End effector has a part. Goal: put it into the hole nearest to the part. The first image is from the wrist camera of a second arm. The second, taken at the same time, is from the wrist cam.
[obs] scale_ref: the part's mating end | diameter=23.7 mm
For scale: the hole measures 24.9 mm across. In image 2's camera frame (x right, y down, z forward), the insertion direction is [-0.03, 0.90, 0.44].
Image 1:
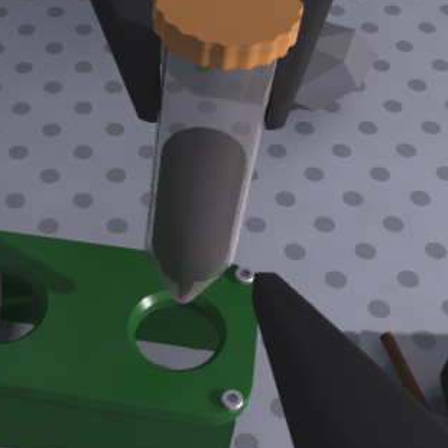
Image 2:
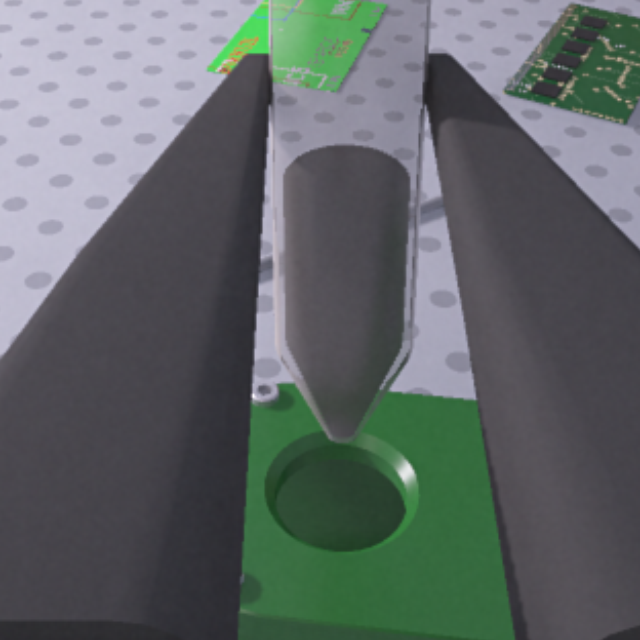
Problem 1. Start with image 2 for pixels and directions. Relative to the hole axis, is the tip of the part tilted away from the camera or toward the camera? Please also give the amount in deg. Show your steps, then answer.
If it were straight, the part would be seen about 45° from end-on
It's seen about 44° from end-on
Its rear end leans 45 - 44 = 1° toward the camera, so its tip points away from the camera
So: away, 1°
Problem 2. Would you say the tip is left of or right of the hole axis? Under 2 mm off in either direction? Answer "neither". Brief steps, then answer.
Tip at (342, 430), hole at (341, 487)
Gap along the axis ≈ 15.5 mm
Pushed straight in, it lands at (339, 492)
Its miss has a component of 1.9 px left
Scale that way ≈ 5.37 px/mm
Offset = 1.9 / 5.37 = 0.4 mm
So: neither
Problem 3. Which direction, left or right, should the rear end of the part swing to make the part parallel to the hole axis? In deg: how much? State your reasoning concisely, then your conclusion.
Tip at (342, 430)
50 mm back along its center line: (346, 201)
If it were straight, that would be at (354, 199)
The difference has a component of 7.6 px left
At about 6.24 px/mm, that's 7.6 / 6.24 = 1.2 mm
Its rear end leans asin(1.2 / 50) = 1° that way, so its tip points right
So: right, 1°
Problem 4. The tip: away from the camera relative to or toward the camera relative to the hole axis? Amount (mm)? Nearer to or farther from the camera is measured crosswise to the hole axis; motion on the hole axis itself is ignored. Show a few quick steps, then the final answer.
Image 2: tip at (342, 430), hole at (341, 487)
Image 1: tip at (182, 294), hole at (177, 329)
Let g be the gap along the axis, d the offset away from image 2's camera, and s the offset to the right in image 2
s ≈ -0.4 mm
In image 2 it looks 9.5 mm out along the axis: 0.67 g + 0.74 d = 9.5
In image 1 it looks 9.8 mm out along the axis: 0.57 g - 0.82 d - 0.02 s = 9.8
Solving: g = 15.5 mm, d = -1.2 mm
So: toward, 1.2 mm
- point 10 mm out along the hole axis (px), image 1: (179, 309)
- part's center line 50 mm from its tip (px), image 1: (201, 169)
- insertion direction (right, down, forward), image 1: [0.00, 0.62, 0.78]
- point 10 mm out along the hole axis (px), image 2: (343, 448)
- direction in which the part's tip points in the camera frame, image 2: [0.00, 0.89, 0.45]
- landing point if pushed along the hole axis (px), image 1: (178, 326)
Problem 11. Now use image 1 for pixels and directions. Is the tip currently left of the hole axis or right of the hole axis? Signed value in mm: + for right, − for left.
+0.3
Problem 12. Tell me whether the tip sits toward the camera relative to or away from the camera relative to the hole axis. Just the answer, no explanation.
away
